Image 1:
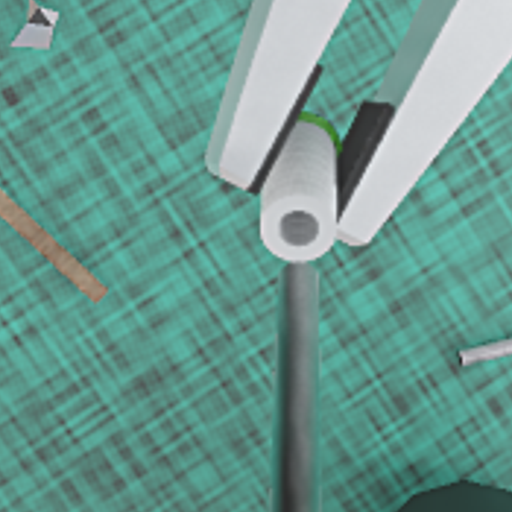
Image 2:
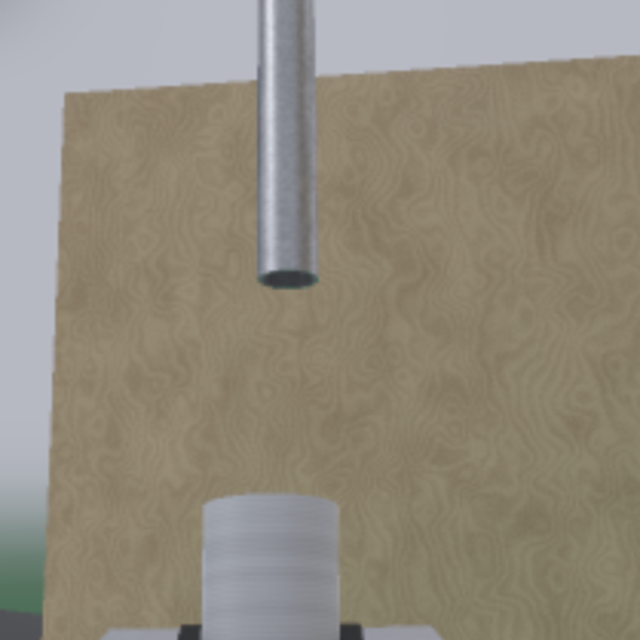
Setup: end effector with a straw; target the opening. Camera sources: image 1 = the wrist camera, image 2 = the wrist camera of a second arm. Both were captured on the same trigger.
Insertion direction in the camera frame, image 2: [0.01, 0.88, -0.47]
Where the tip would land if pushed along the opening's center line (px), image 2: [289, 500]
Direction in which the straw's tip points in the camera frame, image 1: [-0.01, -0.41, 0.91]
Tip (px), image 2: [288, 279]
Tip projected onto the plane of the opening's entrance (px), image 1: [299, 209]

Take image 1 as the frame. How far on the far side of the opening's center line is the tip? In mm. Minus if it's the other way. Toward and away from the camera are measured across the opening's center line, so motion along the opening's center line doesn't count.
-4

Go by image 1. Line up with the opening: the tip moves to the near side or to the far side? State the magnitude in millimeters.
Far side, 4 mm
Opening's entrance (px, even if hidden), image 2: [270, 506]
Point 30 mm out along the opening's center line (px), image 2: [270, 241]
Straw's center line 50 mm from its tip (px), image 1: [295, 471]
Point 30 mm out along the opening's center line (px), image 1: [297, 318]
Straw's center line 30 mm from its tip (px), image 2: [286, 43]
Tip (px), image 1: [298, 278]
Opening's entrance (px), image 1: [298, 228]

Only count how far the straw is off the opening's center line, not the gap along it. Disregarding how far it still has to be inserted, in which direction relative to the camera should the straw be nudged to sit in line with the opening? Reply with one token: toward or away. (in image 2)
away

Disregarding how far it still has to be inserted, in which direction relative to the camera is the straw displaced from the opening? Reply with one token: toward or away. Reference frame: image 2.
toward
